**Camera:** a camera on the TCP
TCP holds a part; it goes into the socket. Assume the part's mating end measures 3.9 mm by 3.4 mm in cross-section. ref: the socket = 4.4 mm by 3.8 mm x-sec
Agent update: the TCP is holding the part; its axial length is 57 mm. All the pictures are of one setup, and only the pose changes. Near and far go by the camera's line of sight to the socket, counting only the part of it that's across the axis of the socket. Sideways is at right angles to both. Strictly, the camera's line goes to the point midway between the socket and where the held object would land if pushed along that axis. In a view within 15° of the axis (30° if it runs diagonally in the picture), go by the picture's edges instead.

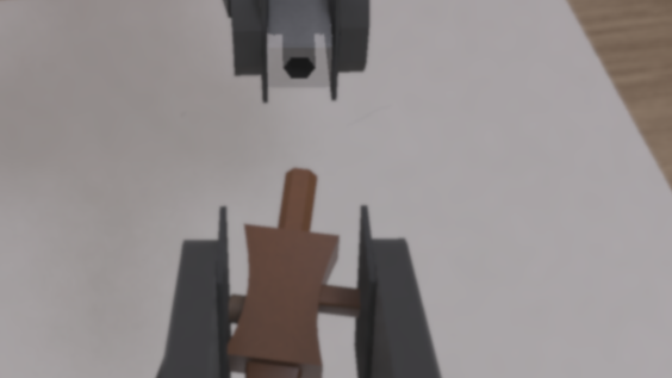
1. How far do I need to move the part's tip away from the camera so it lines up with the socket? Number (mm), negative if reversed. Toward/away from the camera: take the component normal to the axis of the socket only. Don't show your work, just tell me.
+1.8
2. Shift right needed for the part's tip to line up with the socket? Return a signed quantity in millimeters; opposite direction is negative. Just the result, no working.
+0.1
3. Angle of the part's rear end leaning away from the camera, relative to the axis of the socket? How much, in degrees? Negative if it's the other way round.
+17
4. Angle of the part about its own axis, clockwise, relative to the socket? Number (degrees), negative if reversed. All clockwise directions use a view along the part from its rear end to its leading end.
0
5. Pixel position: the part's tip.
(301, 173)
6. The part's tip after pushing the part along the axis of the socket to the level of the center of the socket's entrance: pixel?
(298, 57)
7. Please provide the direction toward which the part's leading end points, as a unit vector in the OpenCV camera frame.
[0.13, -0.94, 0.31]

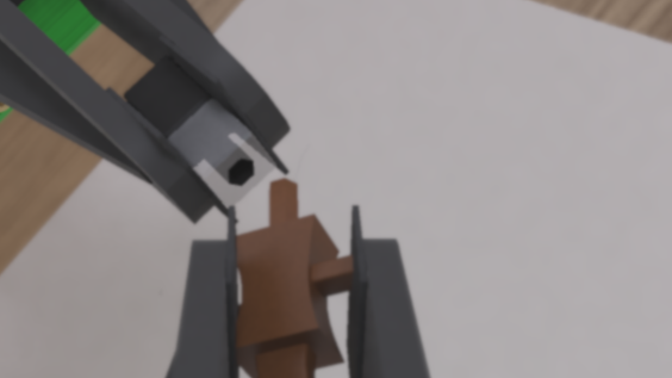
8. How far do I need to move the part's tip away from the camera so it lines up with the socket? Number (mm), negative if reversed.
-0.1
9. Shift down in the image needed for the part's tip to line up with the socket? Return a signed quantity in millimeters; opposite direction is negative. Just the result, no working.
+2.3
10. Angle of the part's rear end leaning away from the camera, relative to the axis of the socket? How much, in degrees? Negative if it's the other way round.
-6
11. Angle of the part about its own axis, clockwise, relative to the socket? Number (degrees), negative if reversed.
+3
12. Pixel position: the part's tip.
(283, 187)
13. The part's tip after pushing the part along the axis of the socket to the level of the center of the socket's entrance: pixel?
(254, 159)
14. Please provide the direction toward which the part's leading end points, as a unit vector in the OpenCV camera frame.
[-0.02, -0.83, 0.56]

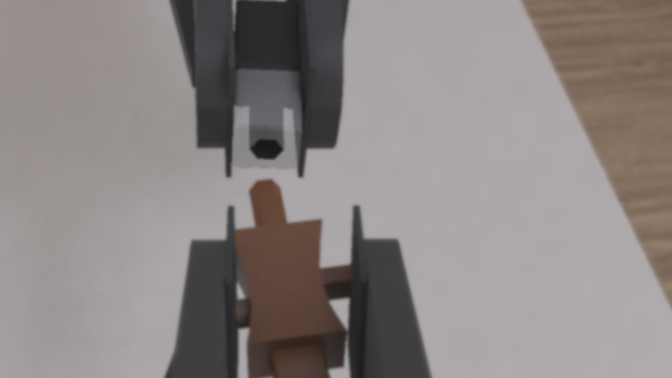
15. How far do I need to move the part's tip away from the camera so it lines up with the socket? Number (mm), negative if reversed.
-1.1
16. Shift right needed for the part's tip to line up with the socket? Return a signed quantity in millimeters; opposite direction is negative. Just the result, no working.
+0.3
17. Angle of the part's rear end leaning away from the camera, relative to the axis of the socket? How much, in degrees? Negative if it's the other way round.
0
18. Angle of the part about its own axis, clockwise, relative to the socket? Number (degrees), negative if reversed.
-3
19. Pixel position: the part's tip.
(264, 188)
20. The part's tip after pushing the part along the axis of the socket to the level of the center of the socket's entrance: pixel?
(264, 155)
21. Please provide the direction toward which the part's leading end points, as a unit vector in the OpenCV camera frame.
[-0.17, -0.82, 0.55]

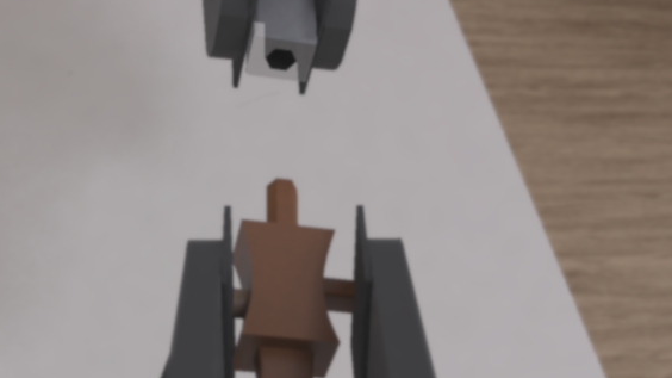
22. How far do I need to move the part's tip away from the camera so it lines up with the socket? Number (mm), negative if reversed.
0.0
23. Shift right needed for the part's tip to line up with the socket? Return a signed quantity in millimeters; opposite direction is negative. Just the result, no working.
+0.1
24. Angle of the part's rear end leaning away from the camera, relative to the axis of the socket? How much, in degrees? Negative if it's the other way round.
0
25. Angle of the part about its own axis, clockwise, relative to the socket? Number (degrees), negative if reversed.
0
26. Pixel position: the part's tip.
(281, 187)
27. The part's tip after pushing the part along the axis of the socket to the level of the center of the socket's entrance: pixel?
(280, 59)
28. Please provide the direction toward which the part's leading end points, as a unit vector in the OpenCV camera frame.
[-0.02, -0.83, 0.56]

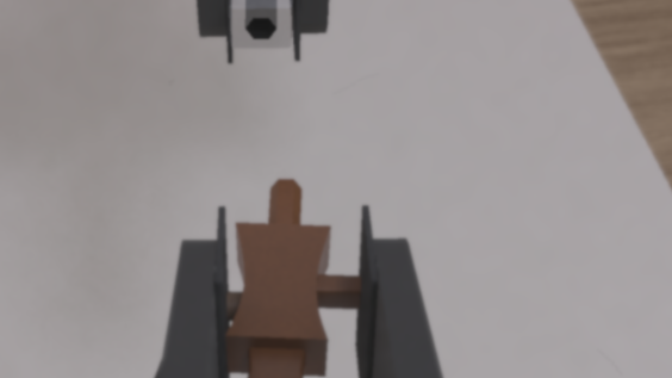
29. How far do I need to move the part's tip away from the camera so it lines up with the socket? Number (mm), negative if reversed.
-1.0
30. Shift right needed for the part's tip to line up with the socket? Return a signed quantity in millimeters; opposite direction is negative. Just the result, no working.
-3.0
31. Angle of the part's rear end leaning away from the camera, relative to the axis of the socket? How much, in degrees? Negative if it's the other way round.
0
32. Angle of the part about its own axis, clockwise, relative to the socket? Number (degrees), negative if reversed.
0
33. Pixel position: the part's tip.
(286, 187)
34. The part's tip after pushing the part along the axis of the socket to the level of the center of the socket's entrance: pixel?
(283, 34)
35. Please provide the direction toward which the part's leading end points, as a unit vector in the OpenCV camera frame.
[0.04, -0.83, 0.56]

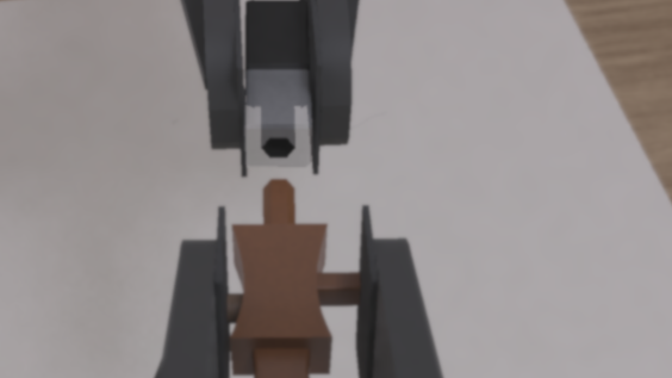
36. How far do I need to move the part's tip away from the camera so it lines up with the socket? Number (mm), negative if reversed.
0.0
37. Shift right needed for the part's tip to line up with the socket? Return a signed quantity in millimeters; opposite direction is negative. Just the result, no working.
0.0
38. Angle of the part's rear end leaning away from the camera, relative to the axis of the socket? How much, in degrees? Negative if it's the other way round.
0
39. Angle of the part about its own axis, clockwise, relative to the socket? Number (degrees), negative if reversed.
0
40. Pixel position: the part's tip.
(278, 187)
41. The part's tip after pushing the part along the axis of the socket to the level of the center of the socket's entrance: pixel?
(278, 147)
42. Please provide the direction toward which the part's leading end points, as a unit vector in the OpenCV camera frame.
[-0.02, -0.83, 0.56]

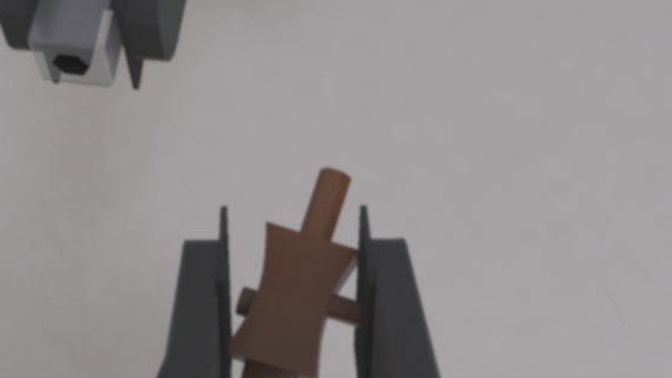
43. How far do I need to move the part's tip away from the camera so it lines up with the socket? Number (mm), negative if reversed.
-7.0
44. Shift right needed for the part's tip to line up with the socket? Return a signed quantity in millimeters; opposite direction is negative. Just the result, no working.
-31.9
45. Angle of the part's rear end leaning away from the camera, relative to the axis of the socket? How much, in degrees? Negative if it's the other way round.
+16
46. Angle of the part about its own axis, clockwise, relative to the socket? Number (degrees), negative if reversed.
0
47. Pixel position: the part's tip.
(336, 173)
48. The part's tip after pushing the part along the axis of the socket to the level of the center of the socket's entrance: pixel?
(338, 152)
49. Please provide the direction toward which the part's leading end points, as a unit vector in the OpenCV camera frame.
[0.31, -0.94, 0.14]

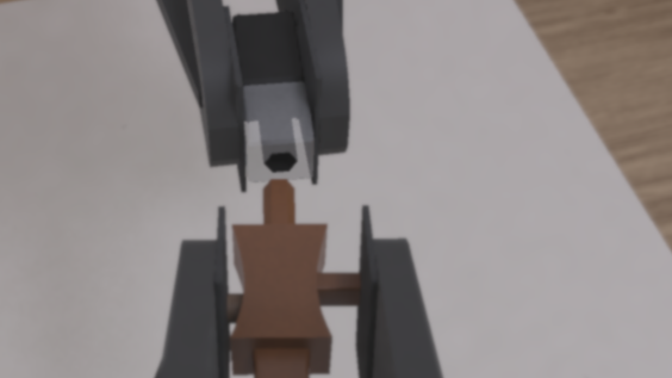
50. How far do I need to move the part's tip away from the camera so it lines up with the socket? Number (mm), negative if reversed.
+1.1
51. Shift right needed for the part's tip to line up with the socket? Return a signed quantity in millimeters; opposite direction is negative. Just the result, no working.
+0.6
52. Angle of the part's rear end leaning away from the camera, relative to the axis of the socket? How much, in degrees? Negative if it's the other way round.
-1
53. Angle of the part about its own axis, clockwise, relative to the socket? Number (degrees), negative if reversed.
0
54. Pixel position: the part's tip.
(278, 187)
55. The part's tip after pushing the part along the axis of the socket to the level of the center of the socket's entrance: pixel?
(274, 157)
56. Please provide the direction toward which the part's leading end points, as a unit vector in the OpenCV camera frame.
[-0.02, -0.83, 0.56]
